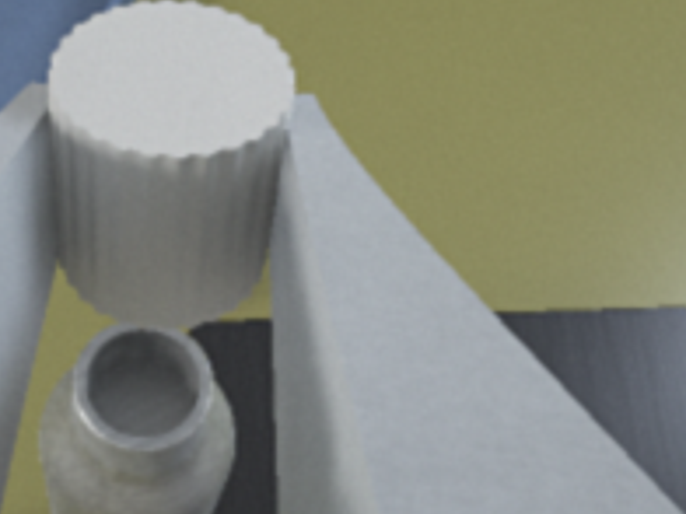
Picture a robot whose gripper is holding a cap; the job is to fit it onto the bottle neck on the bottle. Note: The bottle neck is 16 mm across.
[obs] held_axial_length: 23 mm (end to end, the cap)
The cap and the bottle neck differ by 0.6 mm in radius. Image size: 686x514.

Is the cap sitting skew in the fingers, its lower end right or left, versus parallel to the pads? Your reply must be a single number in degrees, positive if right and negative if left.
-2
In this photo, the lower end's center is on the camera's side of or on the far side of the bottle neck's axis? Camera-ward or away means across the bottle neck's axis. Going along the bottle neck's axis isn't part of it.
far side
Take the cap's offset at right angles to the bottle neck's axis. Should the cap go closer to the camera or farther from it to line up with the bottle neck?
Closer
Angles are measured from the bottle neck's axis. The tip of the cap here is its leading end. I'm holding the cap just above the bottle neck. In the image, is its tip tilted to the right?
Yes
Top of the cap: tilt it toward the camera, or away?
Toward
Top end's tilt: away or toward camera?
away
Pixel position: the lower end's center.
(162, 246)
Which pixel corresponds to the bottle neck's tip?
(143, 382)
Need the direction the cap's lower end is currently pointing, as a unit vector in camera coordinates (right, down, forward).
[-0.08, 0.62, 0.78]
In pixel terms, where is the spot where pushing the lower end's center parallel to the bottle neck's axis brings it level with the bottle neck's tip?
(153, 320)
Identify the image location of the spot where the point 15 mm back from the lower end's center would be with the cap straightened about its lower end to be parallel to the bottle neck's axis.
(171, 168)
